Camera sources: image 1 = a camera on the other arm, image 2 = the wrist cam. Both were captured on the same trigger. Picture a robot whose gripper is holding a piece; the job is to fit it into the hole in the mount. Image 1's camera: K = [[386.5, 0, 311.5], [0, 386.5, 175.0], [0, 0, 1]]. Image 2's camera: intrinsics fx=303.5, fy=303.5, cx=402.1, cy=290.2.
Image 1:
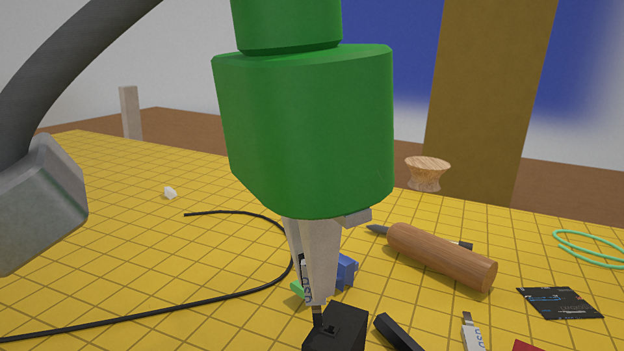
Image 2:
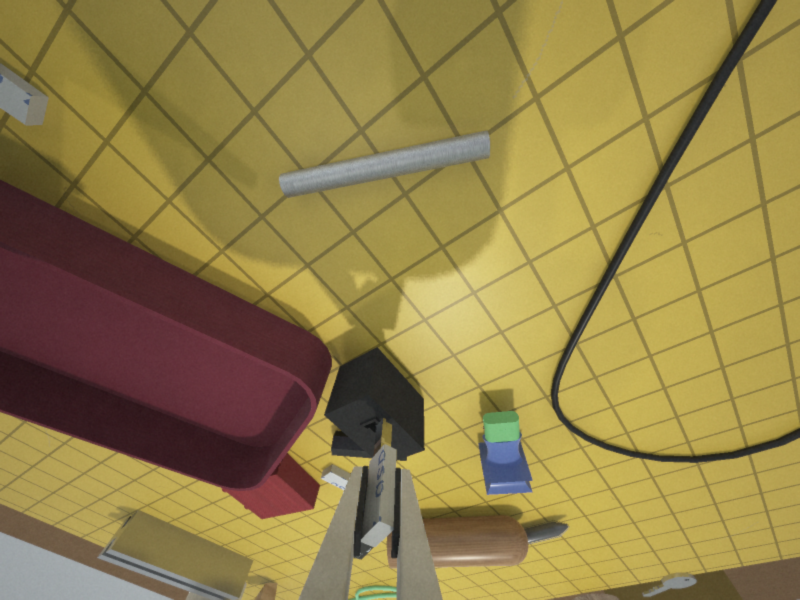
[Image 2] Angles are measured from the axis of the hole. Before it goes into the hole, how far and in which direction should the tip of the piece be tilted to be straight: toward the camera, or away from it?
8° toward the camera
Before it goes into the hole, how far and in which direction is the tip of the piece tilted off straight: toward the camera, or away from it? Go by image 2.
8° away from the camera
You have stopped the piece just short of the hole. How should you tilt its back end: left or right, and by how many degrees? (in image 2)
Left, 2°
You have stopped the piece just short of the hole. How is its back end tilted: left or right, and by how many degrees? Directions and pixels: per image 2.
Right, 2°
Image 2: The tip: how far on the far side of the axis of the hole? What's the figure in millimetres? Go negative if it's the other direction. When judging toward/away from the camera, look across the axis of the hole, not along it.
-5.3
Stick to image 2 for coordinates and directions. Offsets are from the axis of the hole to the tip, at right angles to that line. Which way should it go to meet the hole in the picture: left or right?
Left
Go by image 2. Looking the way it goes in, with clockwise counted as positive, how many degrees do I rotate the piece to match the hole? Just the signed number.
+23
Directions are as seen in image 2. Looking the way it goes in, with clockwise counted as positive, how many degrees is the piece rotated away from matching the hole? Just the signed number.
-23
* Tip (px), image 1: (318,324)
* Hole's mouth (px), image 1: (330,329)
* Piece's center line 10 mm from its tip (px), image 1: (316,310)
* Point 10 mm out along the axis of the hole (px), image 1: (331,315)
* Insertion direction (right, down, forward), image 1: [-0.05, 0.94, 0.34]
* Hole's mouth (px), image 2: (373,427)
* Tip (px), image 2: (385,423)
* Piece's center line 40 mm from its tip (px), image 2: (377,521)
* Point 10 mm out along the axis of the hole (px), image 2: (370,448)
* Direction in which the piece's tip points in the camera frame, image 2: [0.00, -0.37, 0.93]
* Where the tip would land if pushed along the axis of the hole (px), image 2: (385,421)
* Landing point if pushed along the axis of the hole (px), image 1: (318,326)
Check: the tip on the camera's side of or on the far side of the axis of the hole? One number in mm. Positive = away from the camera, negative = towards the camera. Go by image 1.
+1.8
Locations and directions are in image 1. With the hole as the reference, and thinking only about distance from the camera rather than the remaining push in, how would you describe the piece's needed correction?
Closer to the camera
